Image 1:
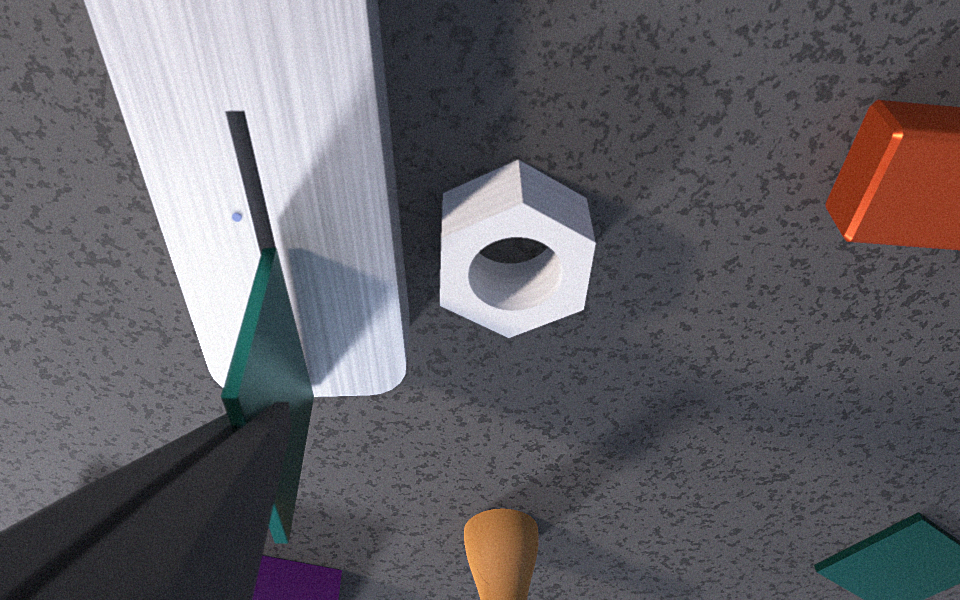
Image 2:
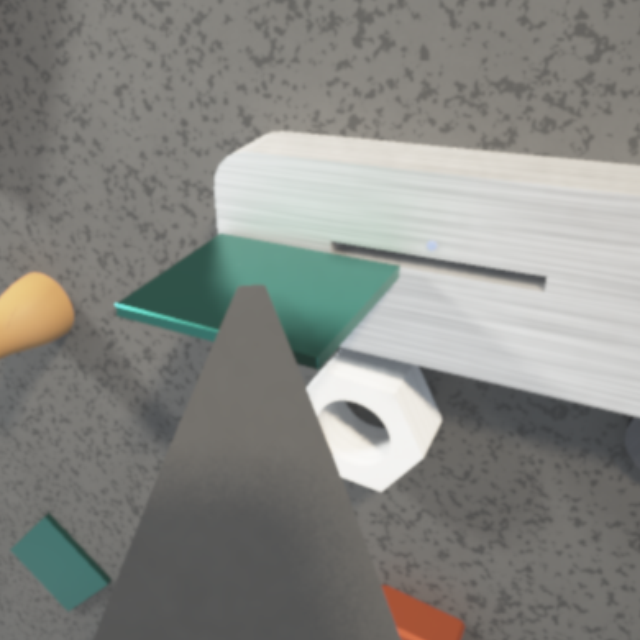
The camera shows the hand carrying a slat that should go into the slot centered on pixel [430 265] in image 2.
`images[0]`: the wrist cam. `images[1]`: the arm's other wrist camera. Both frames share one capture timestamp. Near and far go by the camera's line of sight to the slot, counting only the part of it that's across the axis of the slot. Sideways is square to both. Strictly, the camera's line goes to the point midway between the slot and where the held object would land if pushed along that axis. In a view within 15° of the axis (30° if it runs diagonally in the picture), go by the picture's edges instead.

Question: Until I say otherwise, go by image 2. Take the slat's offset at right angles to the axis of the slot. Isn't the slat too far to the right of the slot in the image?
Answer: No
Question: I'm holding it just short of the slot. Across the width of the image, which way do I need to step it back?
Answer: To the right.
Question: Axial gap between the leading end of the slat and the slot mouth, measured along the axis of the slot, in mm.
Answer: 2 mm
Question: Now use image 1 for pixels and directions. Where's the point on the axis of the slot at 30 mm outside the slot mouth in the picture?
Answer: (227, 315)
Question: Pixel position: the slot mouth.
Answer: (259, 216)
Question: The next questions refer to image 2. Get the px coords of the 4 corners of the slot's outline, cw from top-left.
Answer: (330, 240), (547, 276), (544, 292), (330, 255)
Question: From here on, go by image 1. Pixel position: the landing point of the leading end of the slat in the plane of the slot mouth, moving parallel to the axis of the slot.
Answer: (292, 322)
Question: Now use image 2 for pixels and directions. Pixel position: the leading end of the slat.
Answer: (305, 253)
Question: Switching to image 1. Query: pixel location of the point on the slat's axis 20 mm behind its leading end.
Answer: (275, 396)
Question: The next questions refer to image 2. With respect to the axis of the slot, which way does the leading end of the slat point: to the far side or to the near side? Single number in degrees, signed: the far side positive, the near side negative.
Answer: -1
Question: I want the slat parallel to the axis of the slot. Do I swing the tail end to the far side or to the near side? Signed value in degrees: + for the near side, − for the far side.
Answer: 1
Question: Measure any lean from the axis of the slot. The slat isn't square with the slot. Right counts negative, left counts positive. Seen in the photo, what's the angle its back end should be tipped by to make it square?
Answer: -2°
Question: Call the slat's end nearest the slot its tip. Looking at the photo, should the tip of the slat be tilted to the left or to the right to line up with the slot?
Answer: To the left.
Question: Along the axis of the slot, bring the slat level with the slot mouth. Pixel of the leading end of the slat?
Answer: (308, 250)
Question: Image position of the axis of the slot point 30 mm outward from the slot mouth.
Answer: (382, 331)
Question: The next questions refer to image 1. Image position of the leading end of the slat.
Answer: (290, 327)
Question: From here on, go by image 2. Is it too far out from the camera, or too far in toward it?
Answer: Too far out from the camera, 18 mm.
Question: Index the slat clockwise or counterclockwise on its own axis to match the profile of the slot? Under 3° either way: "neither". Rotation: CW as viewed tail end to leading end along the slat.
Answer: neither
